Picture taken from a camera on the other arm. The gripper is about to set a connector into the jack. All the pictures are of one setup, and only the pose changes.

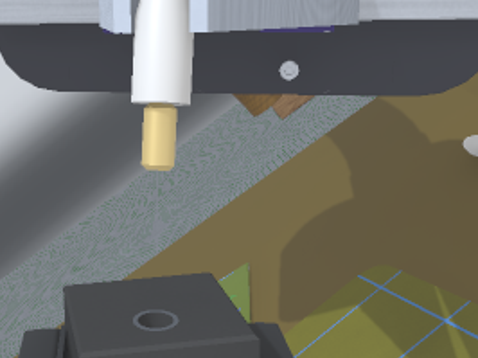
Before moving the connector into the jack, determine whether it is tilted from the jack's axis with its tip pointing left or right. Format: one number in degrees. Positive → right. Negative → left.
-4
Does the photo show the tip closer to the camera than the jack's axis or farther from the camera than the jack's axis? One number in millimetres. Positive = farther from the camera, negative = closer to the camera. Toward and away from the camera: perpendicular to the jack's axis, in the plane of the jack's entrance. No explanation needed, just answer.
+3.8
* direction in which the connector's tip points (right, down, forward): [-0.04, 1.00, 0.05]

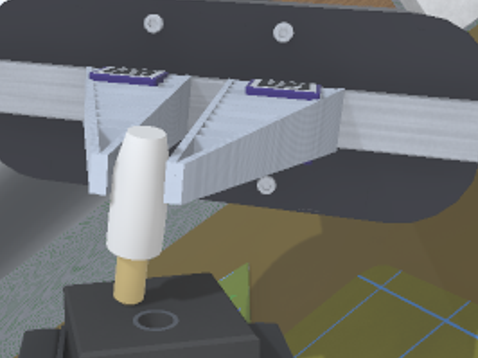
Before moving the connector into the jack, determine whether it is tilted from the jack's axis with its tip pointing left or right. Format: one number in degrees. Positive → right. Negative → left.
-7
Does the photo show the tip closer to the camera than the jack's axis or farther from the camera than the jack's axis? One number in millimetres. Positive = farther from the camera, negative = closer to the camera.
+7.5
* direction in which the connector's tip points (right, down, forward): [-0.09, 0.91, 0.40]

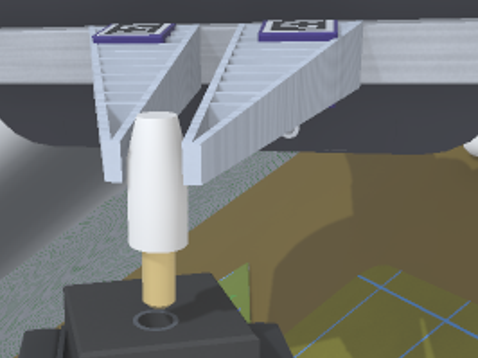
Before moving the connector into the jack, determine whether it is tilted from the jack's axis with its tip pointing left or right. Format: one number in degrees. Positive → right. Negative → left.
0
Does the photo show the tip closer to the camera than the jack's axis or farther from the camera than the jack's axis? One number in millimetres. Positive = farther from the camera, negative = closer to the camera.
-1.0
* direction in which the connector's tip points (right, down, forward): [0.03, 0.96, 0.27]

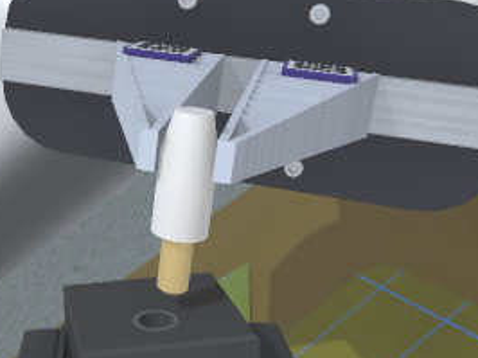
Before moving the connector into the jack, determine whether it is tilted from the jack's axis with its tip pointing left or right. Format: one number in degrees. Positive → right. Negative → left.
-7
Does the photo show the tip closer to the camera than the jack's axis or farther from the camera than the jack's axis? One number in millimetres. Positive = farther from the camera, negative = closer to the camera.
+4.7
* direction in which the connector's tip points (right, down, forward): [-0.09, 0.95, 0.29]

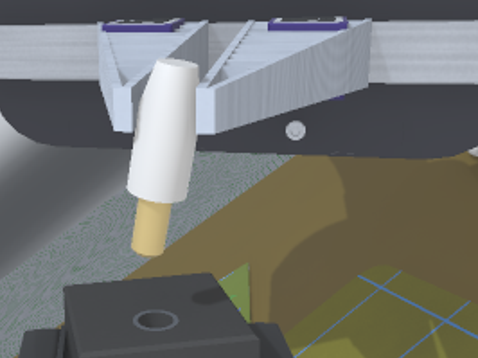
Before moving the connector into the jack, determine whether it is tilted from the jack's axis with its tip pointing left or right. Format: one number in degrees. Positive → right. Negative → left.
-9
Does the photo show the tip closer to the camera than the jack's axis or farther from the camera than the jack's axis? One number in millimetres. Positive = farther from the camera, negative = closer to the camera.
+0.5
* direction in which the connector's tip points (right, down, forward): [-0.13, 0.93, 0.33]

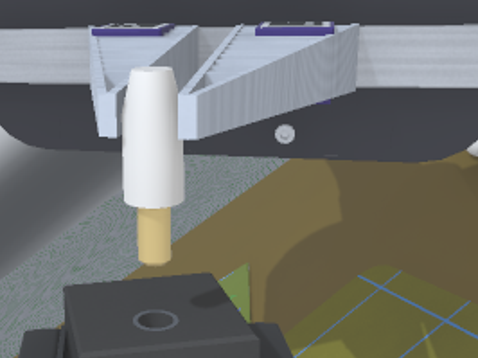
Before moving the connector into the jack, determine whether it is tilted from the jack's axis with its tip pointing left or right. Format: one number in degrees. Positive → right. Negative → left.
0
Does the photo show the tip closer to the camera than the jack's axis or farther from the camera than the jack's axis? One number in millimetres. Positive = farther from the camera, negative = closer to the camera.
0.0
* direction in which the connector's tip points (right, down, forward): [0.03, 0.96, 0.27]

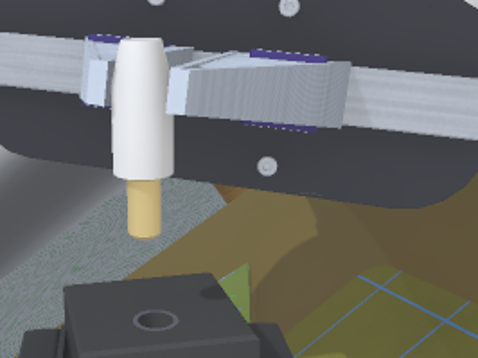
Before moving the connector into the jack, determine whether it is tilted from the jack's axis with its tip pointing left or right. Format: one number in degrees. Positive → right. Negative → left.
0
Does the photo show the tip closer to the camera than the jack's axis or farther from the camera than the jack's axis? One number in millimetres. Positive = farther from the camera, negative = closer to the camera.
+0.4
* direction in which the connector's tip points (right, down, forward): [0.03, 0.96, 0.27]

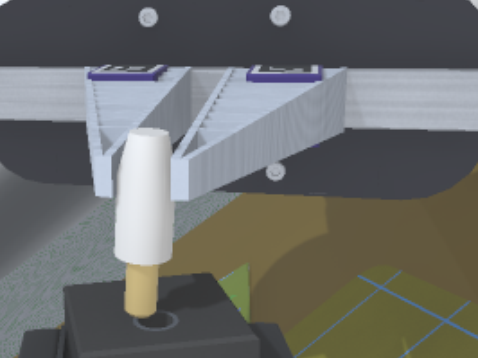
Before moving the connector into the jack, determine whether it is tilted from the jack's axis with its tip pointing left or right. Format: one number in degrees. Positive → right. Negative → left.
-4
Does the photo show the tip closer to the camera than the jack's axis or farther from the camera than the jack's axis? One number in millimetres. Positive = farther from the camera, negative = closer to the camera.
+2.2
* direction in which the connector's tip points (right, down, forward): [-0.04, 0.96, 0.28]
